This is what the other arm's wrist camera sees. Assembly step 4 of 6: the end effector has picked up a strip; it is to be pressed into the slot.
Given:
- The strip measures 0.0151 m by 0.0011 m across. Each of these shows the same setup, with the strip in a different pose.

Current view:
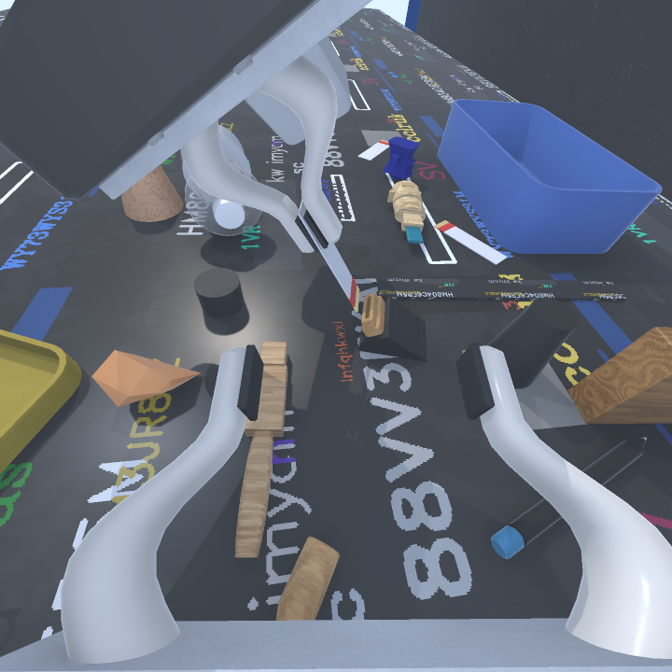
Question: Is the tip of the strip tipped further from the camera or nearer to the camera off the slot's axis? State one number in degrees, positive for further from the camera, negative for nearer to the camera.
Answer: +7
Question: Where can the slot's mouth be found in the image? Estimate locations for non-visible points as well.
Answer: [368, 306]
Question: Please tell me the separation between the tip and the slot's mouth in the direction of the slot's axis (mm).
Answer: 5.7

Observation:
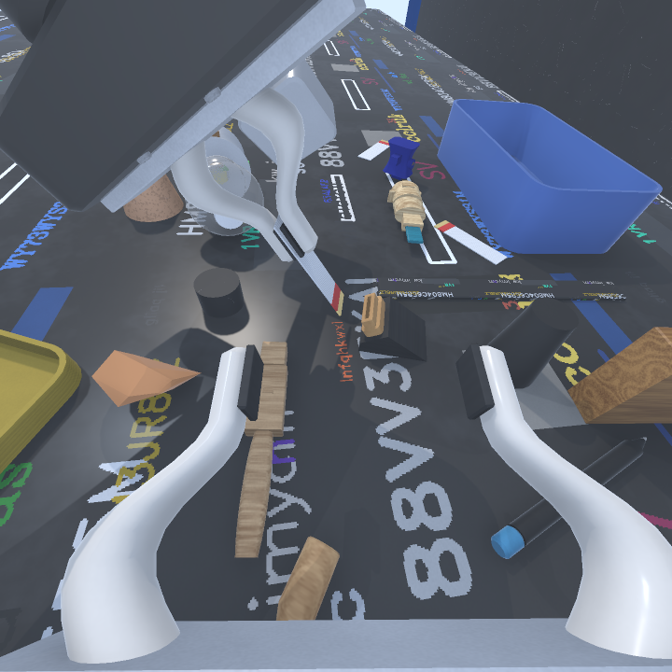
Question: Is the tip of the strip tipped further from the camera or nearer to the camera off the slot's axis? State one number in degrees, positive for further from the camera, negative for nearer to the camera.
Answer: +4
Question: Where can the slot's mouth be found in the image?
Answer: [368, 306]
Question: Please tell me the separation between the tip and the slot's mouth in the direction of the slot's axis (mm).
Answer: 3.1

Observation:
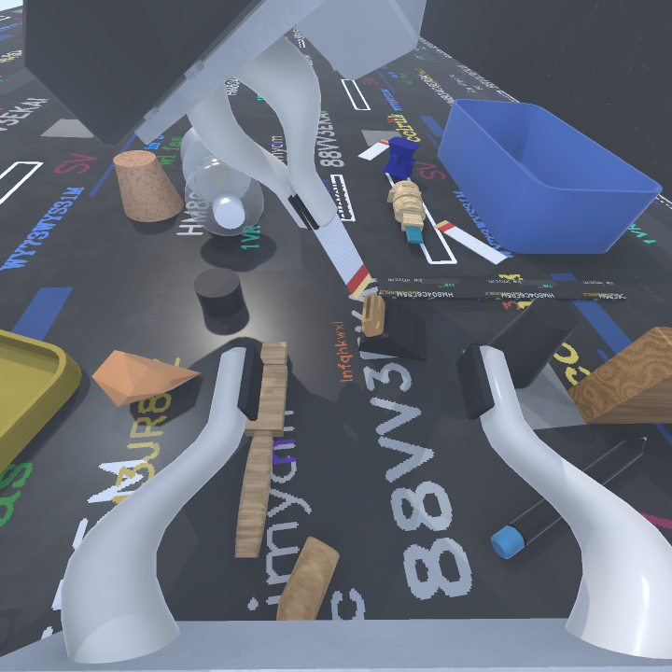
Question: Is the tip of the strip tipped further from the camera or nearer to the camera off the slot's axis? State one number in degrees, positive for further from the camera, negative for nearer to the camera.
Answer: -3
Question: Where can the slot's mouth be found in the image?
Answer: [368, 306]
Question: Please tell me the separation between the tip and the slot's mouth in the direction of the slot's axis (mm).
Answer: 11.2
